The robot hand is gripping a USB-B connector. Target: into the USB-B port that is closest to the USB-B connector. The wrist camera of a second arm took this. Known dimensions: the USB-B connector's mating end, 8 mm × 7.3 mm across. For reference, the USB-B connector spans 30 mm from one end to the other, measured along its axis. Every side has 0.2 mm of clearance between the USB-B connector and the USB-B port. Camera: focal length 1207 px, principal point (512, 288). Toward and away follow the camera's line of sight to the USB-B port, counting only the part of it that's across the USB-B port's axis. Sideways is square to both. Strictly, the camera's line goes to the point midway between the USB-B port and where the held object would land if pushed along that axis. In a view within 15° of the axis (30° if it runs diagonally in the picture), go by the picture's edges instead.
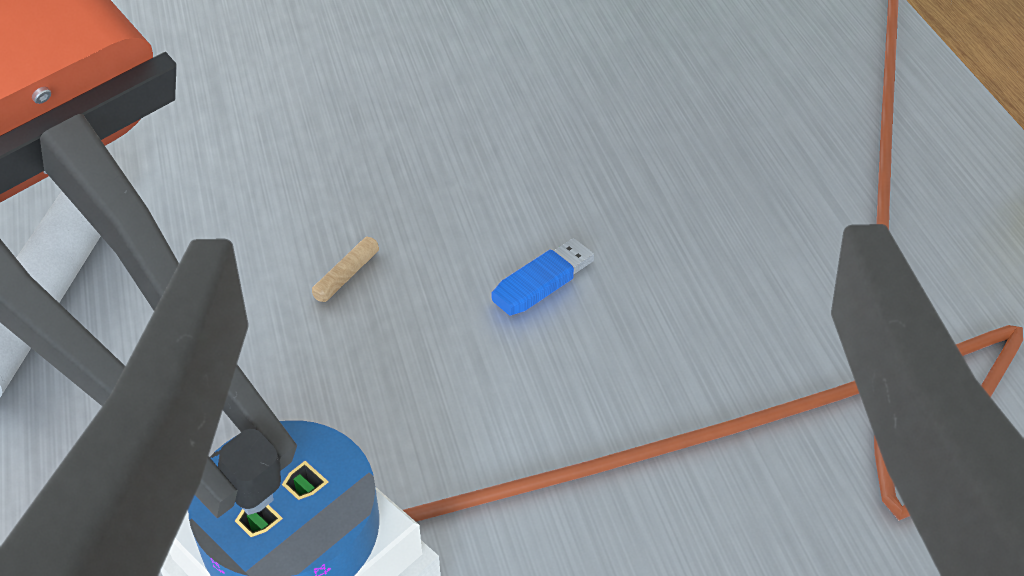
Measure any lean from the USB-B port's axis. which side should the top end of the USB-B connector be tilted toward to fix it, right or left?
left

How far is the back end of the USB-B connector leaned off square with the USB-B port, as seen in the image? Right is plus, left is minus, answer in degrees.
4°

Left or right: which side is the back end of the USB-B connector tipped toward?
Right

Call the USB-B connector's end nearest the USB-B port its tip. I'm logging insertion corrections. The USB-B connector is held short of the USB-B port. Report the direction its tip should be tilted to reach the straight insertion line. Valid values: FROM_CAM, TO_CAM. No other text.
TO_CAM

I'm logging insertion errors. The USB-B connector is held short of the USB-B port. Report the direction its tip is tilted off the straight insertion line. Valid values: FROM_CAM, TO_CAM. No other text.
FROM_CAM

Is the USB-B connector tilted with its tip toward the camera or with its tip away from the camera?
It's tilted 14° with its tip away from the camera.
